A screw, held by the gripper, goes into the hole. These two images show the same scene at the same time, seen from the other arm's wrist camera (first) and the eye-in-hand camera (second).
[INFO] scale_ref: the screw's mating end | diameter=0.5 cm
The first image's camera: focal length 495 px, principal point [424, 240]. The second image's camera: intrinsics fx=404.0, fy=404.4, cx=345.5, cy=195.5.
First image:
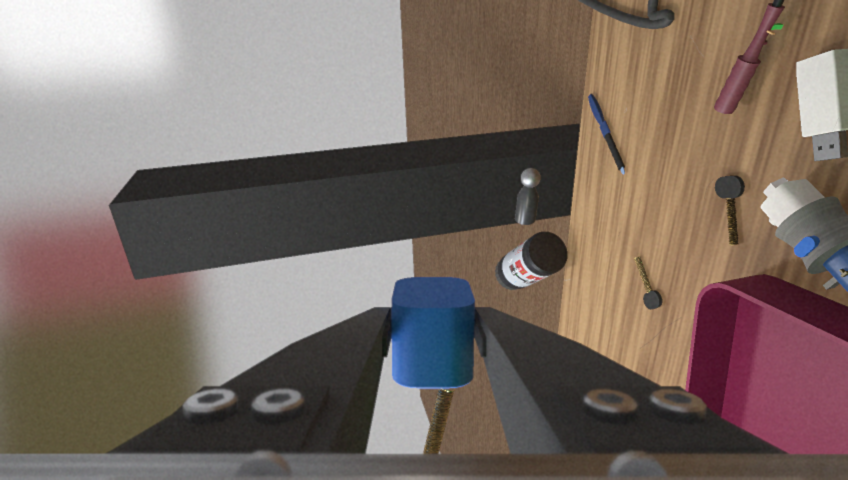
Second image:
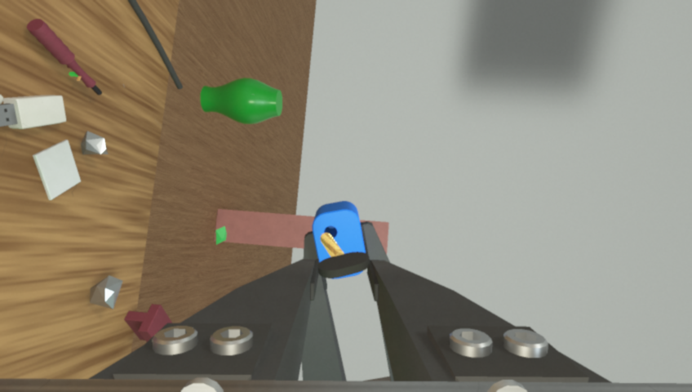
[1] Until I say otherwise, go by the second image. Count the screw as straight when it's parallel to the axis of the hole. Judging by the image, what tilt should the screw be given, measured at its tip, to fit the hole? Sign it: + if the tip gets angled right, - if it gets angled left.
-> 13°
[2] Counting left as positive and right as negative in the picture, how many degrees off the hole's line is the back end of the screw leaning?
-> -13°
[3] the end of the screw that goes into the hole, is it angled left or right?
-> left
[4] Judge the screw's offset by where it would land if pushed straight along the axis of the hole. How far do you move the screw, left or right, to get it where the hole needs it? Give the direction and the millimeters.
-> 2 mm right
